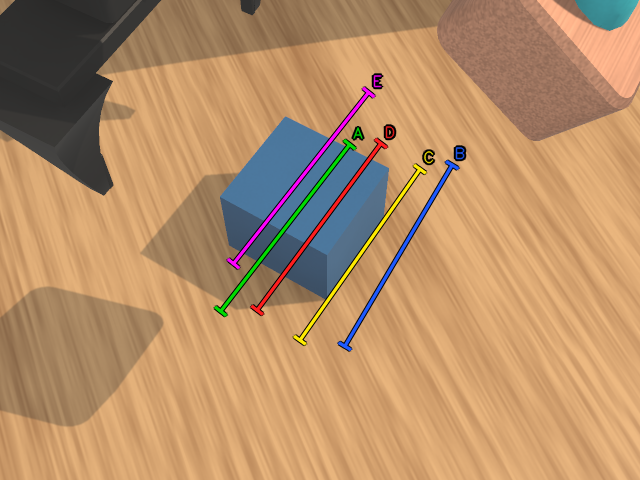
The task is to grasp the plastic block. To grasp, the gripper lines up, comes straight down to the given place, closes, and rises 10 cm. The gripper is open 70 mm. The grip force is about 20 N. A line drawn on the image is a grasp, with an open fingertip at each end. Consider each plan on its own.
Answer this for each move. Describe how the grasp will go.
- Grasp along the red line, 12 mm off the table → It's held firmly, and lifts cleanly.
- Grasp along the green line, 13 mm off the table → It's held firmly, and lifts cleanly.
